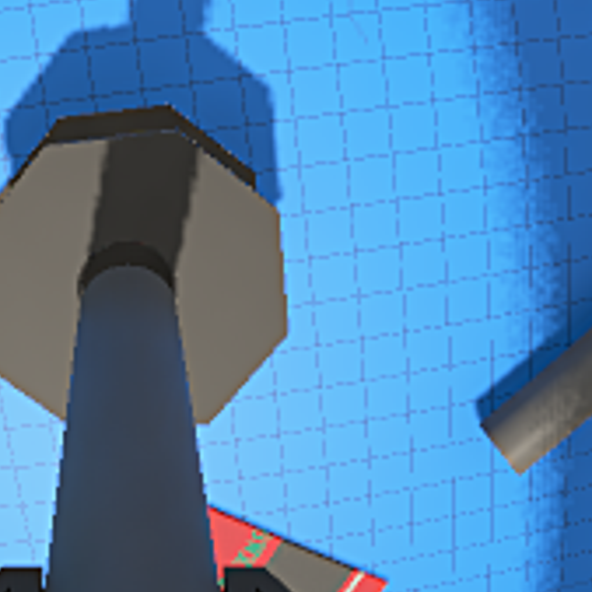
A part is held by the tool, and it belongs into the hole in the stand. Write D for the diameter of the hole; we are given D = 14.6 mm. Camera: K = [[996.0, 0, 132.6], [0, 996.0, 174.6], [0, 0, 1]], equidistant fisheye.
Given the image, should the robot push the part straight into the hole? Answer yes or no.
Yes. It's lined up and straight, so guide it straight in.
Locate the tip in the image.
x=127, y=311
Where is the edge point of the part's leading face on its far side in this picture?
x=127, y=356
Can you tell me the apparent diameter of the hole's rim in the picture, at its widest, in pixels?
93
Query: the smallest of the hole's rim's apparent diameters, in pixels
88
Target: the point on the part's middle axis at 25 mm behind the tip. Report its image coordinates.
x=128, y=378
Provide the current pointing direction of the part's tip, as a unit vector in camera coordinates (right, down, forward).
[-0.01, -0.20, 0.98]
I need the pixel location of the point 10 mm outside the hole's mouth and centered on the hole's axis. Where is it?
x=127, y=308
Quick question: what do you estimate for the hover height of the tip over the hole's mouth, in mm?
11.6
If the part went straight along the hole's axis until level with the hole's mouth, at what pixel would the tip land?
x=127, y=287
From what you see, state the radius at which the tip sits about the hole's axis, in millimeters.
0.2
